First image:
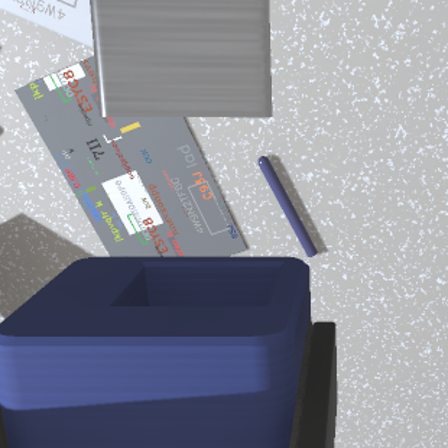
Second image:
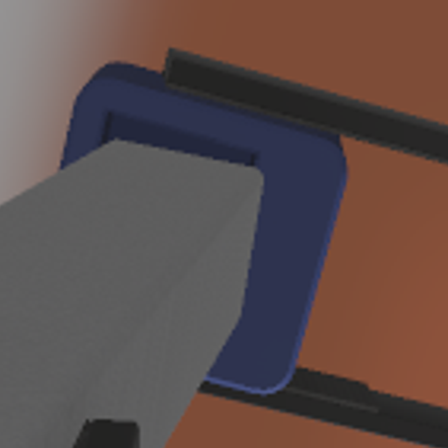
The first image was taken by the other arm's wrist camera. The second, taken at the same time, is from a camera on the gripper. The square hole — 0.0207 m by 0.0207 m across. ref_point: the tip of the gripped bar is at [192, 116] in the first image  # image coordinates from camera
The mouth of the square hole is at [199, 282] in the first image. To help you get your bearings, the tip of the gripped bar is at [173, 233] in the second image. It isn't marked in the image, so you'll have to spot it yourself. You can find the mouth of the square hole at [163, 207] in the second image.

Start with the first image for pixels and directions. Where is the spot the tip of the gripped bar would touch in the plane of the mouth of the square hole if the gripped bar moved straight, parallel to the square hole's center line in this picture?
[206, 286]
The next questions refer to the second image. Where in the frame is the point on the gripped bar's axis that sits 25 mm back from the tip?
[141, 265]
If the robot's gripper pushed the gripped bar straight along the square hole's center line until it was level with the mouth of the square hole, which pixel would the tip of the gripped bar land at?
[181, 203]
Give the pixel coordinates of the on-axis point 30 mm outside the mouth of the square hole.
[151, 249]
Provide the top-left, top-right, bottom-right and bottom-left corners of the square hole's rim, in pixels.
[107, 112], [256, 154], [218, 300], [72, 260]
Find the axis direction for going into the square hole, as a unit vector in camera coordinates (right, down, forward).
[-0.07, -0.33, 0.94]
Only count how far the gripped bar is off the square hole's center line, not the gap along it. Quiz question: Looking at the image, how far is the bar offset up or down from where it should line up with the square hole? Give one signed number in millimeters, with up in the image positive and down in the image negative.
+1 mm
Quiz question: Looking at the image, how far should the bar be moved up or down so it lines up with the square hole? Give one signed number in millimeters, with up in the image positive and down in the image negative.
-1 mm
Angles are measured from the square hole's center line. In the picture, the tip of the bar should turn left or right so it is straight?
left
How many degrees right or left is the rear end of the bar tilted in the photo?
5.6° left.
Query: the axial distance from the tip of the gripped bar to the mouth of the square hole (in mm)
23
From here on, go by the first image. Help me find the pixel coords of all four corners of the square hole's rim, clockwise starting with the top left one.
[144, 262], [280, 262], [265, 304], [106, 304]
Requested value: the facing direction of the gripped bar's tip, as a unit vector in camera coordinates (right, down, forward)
[-0.01, 0.95, 0.30]
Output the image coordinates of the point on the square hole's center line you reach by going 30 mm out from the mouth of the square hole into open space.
[181, 54]
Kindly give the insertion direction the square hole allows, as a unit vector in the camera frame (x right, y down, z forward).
[0.00, 0.92, 0.40]
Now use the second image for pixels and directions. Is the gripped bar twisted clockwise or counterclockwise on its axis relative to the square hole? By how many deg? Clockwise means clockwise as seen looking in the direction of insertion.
5.1 degrees counterclockwise
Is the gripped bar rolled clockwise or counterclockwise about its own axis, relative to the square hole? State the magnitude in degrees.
5.1 degrees counterclockwise
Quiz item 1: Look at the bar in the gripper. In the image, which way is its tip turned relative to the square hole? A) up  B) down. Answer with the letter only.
B
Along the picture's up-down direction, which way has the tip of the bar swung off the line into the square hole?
Downward
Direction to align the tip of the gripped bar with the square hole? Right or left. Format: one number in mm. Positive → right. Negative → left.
-2
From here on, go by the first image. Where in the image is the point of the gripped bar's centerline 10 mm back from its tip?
[188, 33]
